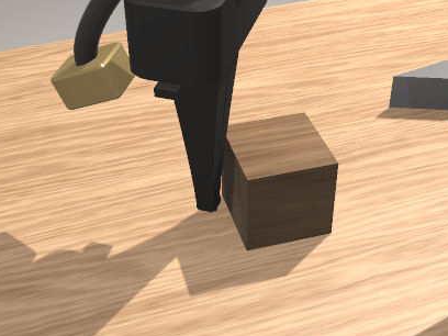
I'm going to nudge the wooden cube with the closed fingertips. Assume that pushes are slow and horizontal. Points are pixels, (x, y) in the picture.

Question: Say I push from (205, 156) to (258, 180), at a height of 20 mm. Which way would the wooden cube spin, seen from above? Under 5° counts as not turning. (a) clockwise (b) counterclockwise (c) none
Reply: b
